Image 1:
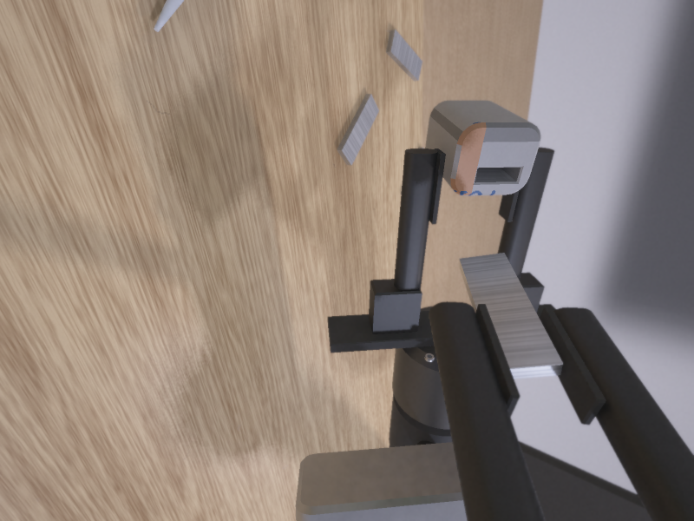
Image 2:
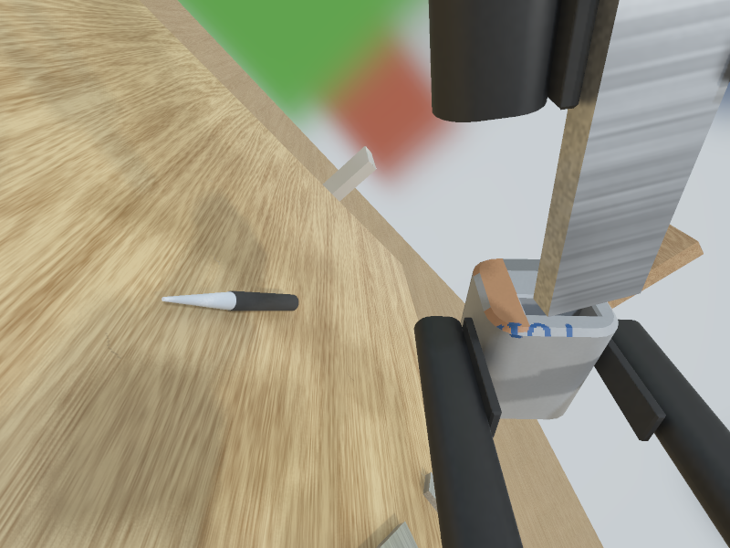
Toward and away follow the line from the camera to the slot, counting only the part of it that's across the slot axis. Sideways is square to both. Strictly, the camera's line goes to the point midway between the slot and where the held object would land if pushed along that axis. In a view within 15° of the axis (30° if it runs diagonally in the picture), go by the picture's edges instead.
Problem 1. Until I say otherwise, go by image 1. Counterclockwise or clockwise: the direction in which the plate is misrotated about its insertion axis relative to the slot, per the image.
counterclockwise
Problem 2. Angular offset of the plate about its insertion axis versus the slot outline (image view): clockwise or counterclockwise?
counterclockwise
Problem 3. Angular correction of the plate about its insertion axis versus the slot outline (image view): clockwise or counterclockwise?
clockwise
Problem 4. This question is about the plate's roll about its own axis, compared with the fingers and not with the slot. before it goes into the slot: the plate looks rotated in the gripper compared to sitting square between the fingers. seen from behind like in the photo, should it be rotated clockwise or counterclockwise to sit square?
clockwise
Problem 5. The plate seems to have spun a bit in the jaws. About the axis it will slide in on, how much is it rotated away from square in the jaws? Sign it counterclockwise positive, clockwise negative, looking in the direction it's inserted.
12°
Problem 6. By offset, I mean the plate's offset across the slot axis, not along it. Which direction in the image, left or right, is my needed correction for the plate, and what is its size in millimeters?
Right, 25.3 mm
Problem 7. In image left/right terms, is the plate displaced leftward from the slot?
Yes
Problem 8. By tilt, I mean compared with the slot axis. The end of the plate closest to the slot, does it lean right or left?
It leans right.
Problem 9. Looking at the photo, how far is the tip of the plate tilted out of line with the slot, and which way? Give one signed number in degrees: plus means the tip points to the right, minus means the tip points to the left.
6°
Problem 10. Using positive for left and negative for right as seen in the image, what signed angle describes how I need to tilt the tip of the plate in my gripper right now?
6°
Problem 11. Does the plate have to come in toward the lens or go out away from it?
in
